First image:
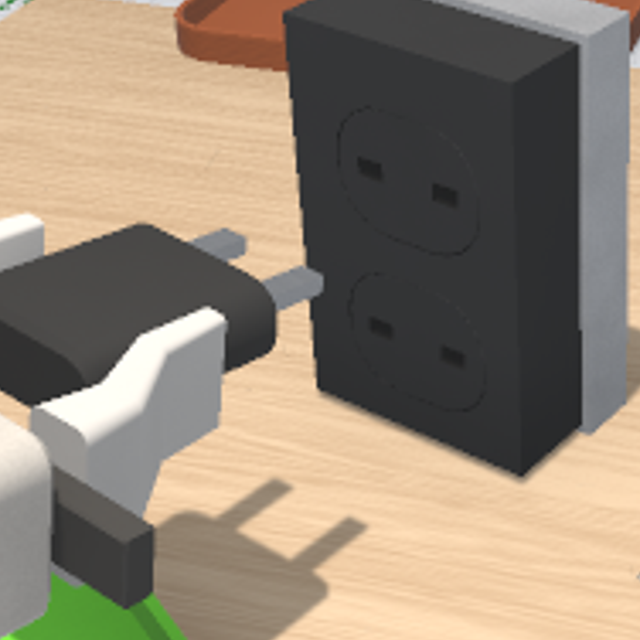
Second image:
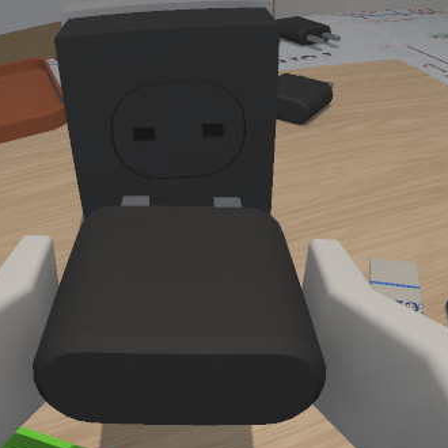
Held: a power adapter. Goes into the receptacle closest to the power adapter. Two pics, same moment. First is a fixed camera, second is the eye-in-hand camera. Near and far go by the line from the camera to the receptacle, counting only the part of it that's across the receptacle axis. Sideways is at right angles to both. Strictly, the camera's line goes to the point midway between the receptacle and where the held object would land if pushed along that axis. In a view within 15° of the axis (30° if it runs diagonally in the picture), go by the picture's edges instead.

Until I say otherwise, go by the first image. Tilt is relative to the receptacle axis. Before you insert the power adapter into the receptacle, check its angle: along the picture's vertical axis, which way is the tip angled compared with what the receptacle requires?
Down

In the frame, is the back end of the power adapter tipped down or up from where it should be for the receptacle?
up

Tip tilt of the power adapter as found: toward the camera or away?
As found, the tip is tilted 4° away from the camera.

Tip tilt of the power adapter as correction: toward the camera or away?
As correction, the tip should be tilted 4° toward the camera.

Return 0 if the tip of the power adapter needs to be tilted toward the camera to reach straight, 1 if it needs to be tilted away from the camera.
0

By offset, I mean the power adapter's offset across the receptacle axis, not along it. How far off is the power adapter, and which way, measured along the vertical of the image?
0.7 mm toward the top

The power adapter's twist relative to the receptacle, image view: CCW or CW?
CW
